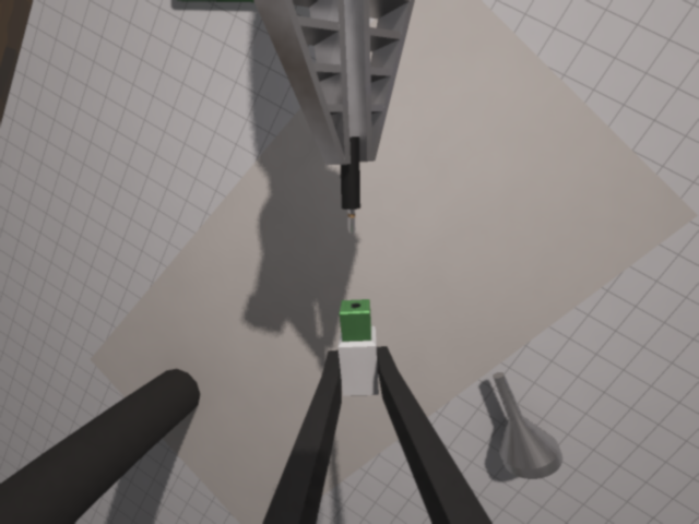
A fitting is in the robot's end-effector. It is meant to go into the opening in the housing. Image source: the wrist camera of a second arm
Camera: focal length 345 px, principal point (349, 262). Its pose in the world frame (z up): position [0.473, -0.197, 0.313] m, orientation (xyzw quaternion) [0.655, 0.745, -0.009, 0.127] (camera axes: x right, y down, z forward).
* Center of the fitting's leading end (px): (351, 233)
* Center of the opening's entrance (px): (355, 305)
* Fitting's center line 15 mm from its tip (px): (350, 201)
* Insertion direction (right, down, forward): [0.08, 0.95, 0.32]
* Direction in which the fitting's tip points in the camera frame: [0.03, 0.95, 0.32]
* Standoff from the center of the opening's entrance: 21.8 mm
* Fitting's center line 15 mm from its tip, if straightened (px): (349, 201)
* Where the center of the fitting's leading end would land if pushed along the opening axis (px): (355, 277)

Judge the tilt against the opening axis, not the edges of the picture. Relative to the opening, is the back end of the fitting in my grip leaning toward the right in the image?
Yes

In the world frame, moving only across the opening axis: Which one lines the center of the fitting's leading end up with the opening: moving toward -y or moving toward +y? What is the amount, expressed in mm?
6.1 mm +y

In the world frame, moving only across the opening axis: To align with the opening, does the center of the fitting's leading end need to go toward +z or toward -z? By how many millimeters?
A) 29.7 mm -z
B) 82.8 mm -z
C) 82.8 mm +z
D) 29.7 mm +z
D

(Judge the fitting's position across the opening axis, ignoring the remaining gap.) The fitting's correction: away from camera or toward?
Toward the camera.

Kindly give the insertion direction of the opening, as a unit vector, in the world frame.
[0.97, 0.15, -0.18]

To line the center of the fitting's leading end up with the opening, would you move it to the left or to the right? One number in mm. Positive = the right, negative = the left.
-1.1

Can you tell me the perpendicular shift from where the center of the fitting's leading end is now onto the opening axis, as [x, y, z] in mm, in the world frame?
[4.5, 6.1, 29.7]

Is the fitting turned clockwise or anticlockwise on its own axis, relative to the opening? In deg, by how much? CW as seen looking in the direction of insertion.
Can't tell exactly from this view: probably between 10° anticlockwise and 70° anticlockwise. A closer look or another angle would help.
